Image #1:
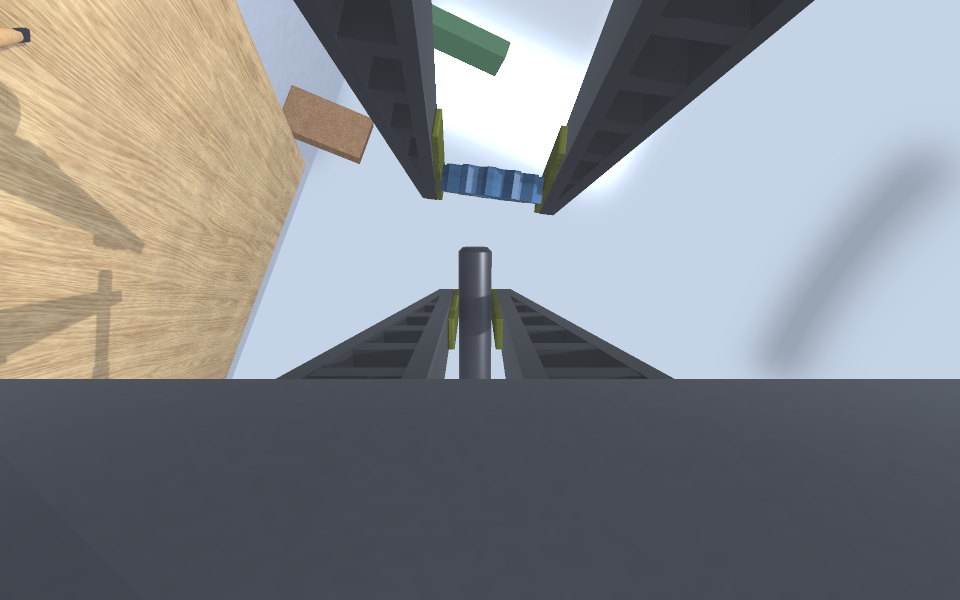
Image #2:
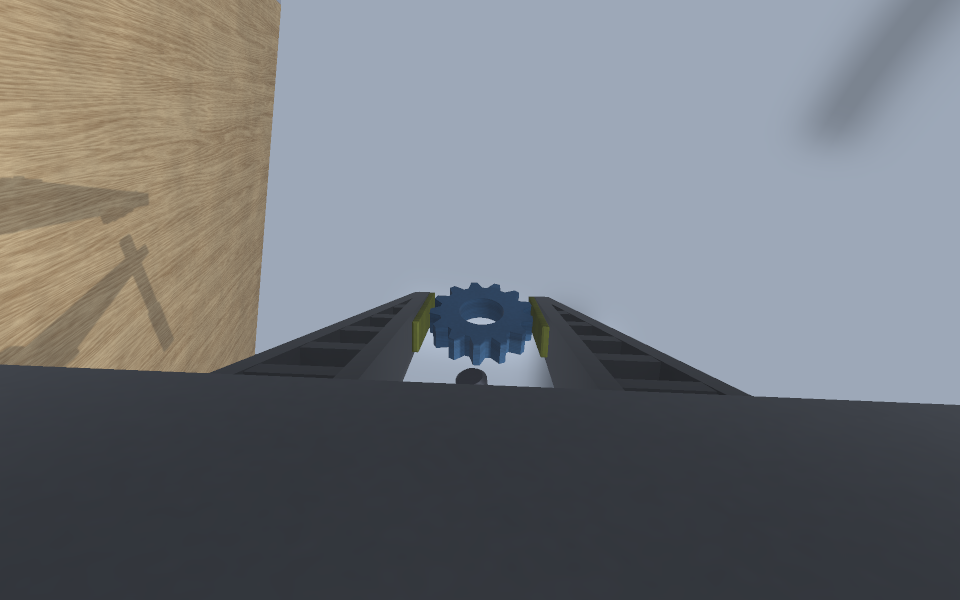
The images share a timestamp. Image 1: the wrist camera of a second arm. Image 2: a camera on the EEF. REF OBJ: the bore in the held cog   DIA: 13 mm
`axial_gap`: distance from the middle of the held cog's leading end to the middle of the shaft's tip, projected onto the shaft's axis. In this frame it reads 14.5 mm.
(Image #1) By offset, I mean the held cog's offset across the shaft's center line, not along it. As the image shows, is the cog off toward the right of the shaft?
Yes
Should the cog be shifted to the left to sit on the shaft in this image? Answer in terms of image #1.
Yes
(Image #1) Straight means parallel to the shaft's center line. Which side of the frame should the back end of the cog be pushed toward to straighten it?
Left
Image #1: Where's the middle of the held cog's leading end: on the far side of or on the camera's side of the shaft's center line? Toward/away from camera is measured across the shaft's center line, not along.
far side
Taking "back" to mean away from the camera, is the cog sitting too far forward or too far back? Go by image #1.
too far back
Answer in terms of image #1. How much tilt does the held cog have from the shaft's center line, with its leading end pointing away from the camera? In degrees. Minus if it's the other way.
0
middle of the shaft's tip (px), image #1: (475, 247)
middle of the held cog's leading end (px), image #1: (490, 197)
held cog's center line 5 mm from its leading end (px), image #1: (492, 180)
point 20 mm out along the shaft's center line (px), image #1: (475, 177)
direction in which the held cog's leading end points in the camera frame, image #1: [-0.13, 0.97, 0.18]
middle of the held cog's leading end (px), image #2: (480, 330)
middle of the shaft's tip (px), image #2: (470, 376)
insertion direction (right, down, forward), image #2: [0.11, 0.82, 0.56]
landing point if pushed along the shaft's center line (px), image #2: (485, 366)
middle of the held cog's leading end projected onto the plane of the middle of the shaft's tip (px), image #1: (489, 246)
